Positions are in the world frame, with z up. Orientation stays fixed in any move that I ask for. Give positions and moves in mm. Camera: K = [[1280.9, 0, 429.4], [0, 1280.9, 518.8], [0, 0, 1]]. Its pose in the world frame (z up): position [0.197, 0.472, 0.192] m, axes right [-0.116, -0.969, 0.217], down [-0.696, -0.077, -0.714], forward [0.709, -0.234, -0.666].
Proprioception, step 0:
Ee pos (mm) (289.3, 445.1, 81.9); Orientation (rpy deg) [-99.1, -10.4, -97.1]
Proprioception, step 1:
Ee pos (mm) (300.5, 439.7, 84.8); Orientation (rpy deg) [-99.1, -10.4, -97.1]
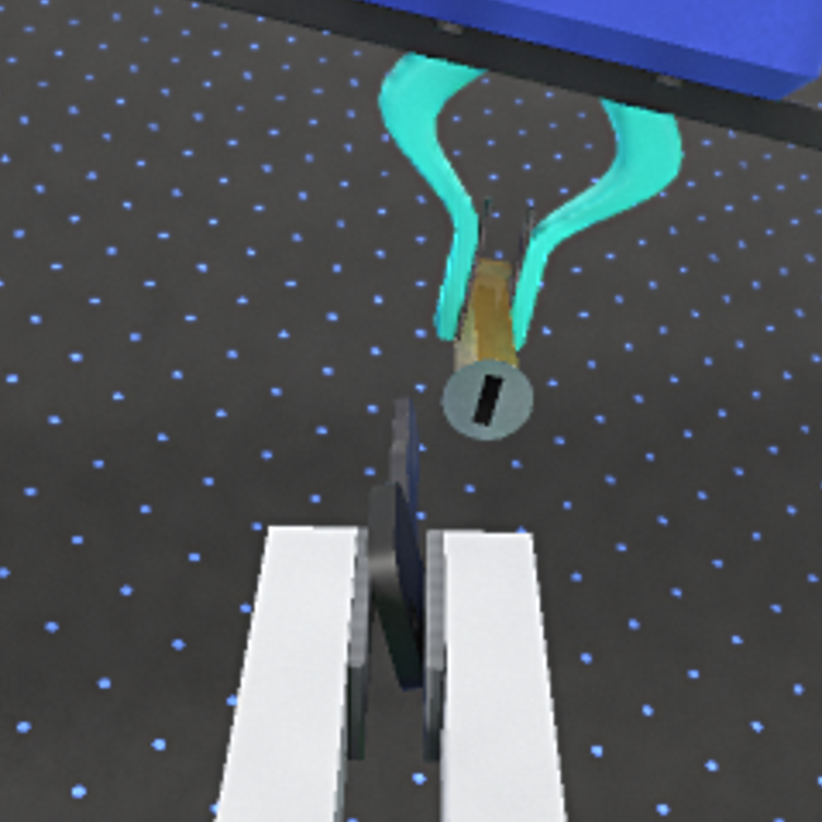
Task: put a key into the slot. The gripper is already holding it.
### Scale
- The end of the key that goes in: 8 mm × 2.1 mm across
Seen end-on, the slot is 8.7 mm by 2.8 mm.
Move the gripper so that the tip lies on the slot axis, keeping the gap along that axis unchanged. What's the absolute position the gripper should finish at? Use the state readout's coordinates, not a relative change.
(298.5, 427.0, 84.2)
